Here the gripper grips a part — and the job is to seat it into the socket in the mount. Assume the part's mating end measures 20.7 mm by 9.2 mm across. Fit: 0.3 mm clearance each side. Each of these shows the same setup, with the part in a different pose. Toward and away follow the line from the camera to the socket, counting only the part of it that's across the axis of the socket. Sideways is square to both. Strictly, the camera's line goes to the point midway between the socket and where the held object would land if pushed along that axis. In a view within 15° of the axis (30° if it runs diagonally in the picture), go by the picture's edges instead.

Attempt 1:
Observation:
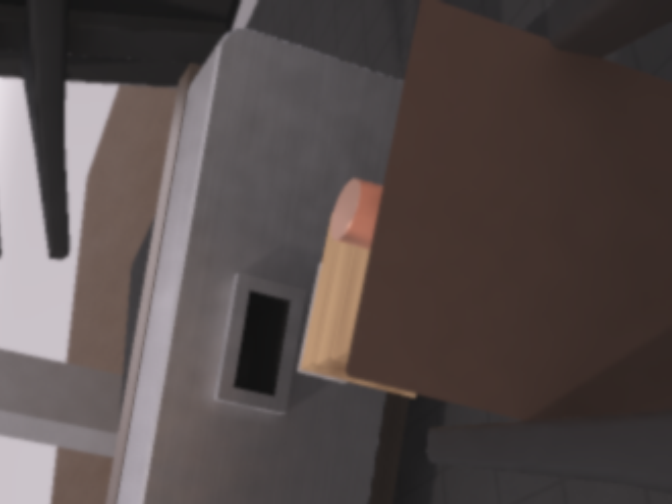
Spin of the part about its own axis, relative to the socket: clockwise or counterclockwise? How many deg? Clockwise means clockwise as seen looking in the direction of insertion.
Clockwise, 1°

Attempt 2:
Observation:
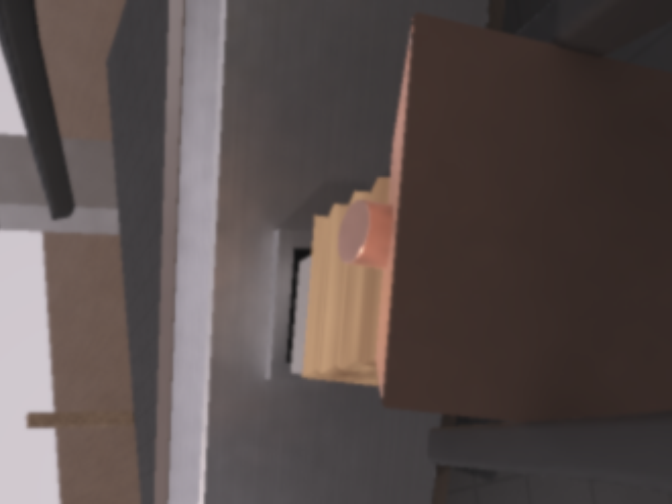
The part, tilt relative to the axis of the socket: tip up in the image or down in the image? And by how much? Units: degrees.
Down, 11°
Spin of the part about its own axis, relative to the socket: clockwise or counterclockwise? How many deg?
Clockwise, 6°

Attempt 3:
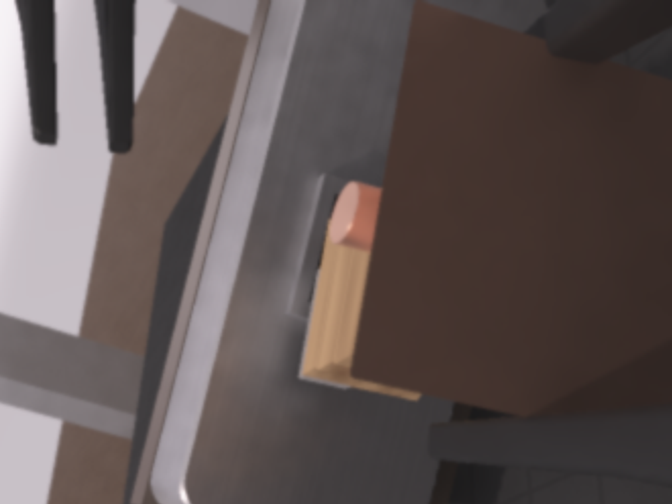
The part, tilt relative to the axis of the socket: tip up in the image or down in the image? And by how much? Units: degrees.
Down, 3°
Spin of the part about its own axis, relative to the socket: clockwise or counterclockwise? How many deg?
Counterclockwise, 4°

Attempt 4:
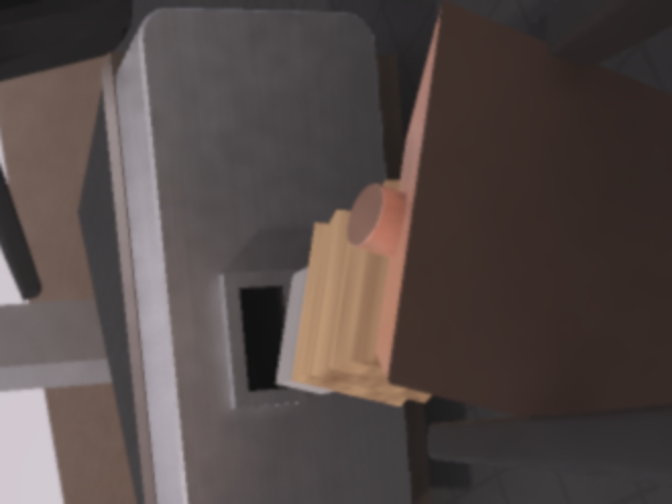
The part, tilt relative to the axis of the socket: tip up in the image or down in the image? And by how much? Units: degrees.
Down, 1°
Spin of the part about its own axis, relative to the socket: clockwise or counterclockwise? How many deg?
Clockwise, 16°

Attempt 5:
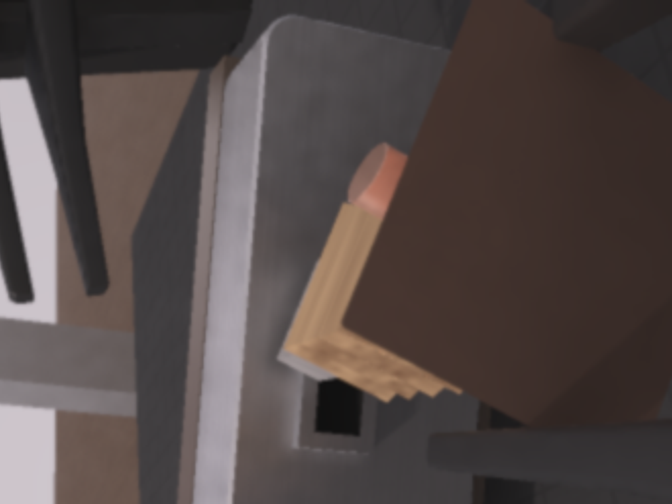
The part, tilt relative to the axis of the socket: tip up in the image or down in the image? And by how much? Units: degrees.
0°
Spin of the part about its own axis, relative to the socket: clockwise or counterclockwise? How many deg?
Clockwise, 19°

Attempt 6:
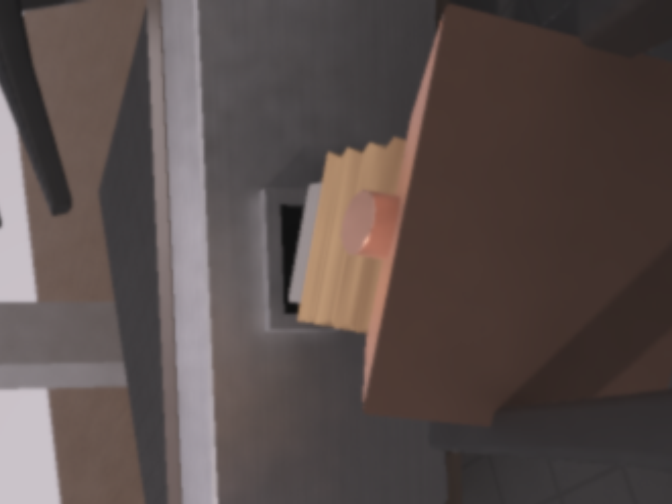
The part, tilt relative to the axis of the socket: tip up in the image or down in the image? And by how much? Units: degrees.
Up, 12°
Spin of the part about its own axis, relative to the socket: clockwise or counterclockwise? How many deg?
Clockwise, 7°

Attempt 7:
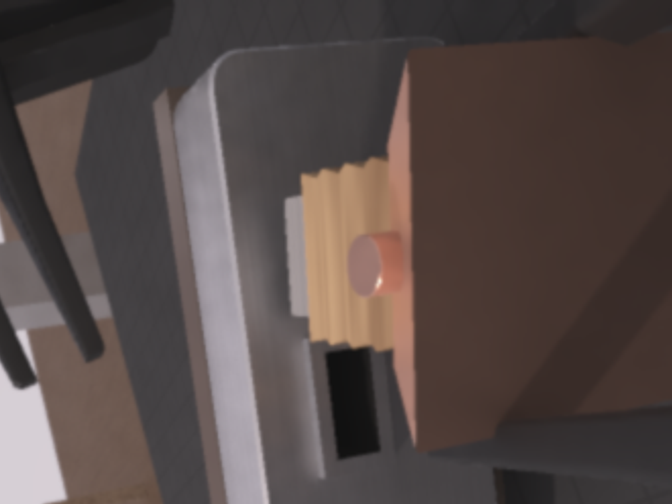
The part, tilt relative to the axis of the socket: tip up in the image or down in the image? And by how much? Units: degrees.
Up, 8°
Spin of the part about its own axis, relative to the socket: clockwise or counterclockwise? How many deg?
0°

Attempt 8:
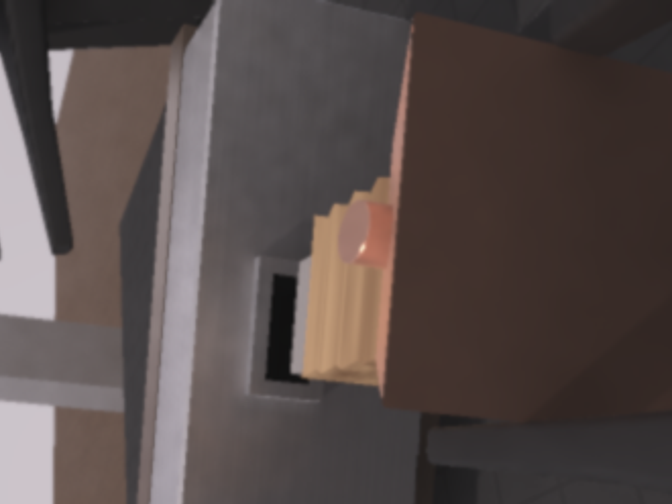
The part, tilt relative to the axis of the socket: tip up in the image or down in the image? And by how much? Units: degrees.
0°
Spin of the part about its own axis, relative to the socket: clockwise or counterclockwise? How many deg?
0°
